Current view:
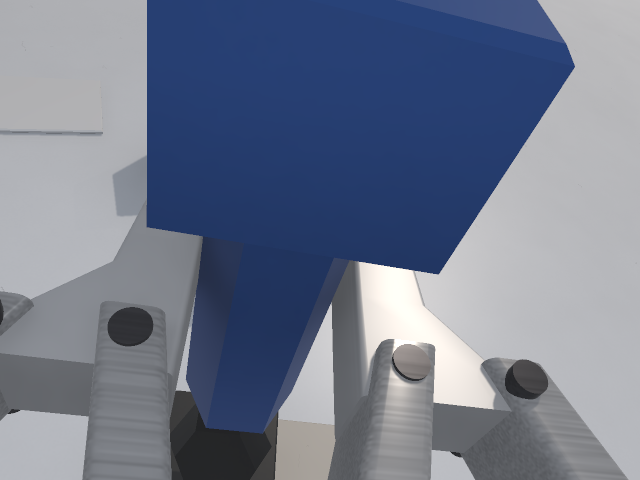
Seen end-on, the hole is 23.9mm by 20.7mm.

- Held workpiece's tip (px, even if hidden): [238, 388]
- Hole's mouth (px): [220, 441]
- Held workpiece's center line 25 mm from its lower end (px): [257, 320]
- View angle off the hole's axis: 22°
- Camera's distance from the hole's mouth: 13.0 cm
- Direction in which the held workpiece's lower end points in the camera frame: [-0.24, 0.66, 0.71]
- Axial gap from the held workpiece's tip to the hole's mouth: 22.4 mm
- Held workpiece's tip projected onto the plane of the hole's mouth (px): [226, 432]
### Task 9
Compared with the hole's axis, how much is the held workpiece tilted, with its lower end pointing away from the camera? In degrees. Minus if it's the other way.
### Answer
0
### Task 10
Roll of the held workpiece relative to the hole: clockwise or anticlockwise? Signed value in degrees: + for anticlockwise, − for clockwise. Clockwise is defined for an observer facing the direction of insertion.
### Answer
0
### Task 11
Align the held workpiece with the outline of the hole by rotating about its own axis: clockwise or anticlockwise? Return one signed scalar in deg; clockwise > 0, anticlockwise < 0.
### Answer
0
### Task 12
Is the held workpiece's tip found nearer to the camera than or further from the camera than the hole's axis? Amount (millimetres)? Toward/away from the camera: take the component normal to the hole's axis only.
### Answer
2.5 mm further
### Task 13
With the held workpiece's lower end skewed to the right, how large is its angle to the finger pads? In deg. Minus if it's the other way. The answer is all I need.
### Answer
0
